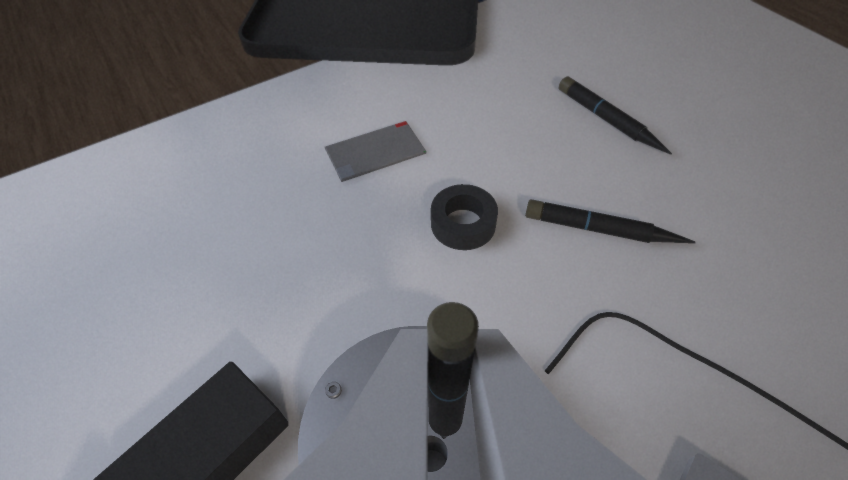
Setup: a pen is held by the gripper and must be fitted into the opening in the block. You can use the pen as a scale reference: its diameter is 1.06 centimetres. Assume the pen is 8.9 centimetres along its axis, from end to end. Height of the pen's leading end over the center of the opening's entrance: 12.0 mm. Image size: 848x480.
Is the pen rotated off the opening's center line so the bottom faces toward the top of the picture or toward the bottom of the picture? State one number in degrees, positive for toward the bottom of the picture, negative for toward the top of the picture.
-1

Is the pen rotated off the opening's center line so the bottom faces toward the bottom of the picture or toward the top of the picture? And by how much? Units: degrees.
Up, 1°

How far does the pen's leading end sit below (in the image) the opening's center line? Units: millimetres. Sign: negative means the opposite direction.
-2.4

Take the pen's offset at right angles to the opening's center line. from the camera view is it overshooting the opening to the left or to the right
to the right

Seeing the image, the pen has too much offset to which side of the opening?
The right

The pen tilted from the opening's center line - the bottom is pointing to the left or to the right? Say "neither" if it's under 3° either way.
neither
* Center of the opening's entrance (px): [430, 453]
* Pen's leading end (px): [443, 437]
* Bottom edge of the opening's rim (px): [430, 471]
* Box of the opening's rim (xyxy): [413, 435, 447, 471]
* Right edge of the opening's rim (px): [447, 453]
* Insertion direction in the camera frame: [0.02, 0.60, 0.80]
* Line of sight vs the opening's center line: 14°
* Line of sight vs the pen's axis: 14°
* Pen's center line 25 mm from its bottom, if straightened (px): [444, 414]
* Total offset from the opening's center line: 5.3 mm
